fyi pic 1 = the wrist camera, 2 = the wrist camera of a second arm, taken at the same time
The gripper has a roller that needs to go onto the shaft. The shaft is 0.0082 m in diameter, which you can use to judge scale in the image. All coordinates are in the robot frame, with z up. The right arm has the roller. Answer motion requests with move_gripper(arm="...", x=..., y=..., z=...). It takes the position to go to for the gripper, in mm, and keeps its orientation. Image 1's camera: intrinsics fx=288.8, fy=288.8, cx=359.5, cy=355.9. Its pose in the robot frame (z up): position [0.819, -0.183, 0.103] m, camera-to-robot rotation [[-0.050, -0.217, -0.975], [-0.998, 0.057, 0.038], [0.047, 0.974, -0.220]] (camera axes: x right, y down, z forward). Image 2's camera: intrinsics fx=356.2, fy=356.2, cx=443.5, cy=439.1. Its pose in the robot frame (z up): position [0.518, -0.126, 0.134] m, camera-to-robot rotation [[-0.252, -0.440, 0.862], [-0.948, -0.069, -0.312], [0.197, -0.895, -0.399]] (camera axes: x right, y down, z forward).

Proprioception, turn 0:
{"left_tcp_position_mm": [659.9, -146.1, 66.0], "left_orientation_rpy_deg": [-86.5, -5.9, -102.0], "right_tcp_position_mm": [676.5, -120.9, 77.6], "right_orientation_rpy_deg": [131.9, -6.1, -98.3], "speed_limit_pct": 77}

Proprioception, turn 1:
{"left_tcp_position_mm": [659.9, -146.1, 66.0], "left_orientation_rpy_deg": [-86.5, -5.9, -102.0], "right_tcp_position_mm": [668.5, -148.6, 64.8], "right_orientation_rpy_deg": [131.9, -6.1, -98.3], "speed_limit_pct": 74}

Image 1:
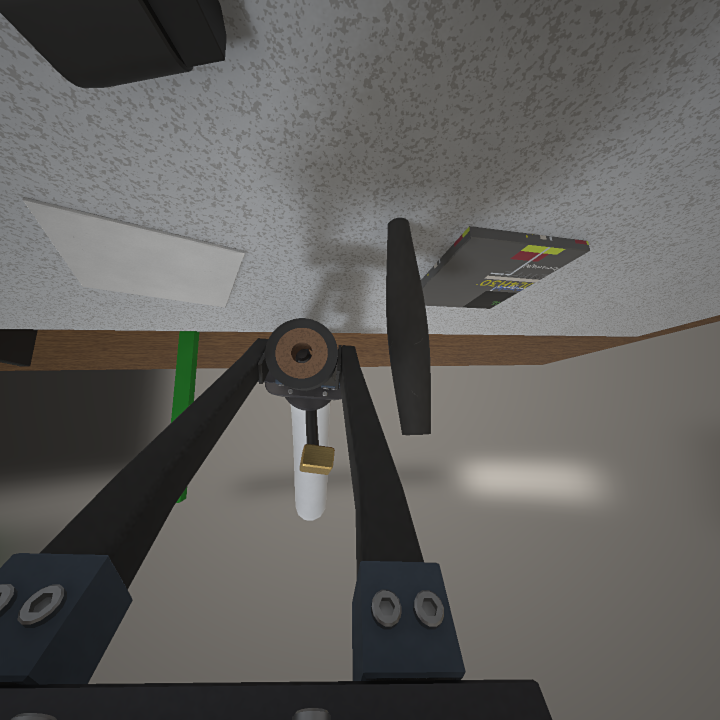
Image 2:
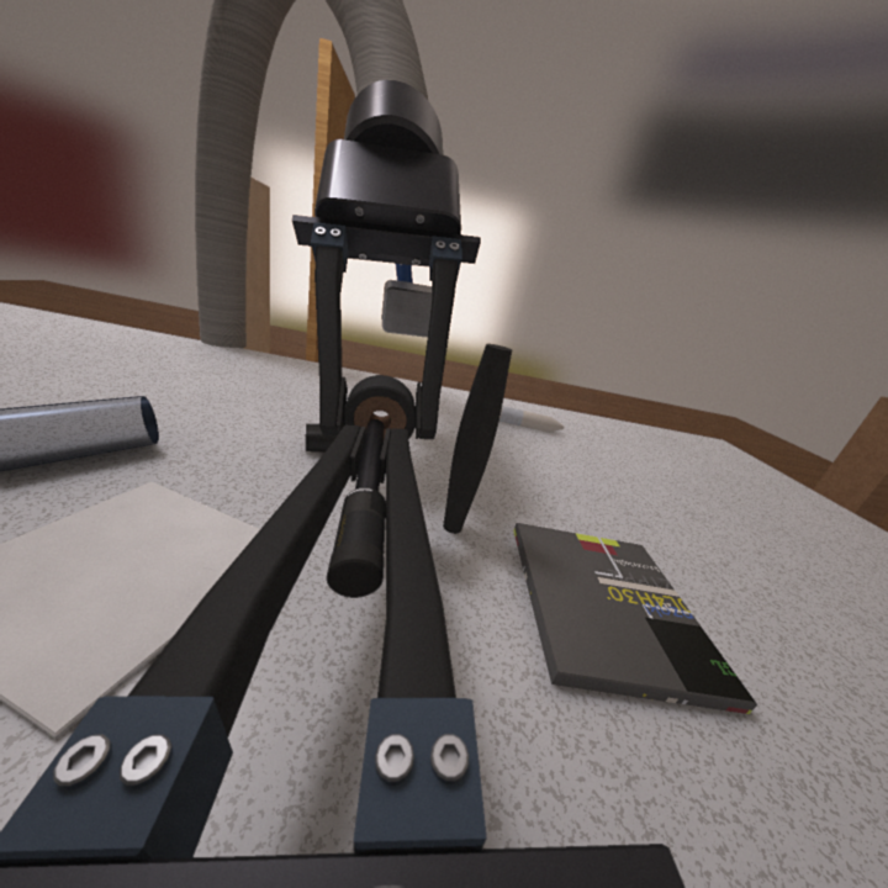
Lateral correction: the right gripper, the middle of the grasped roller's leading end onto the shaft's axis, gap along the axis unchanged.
move_gripper(arm="right", x=668.9, y=-146.9, z=62.0)
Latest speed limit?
74%
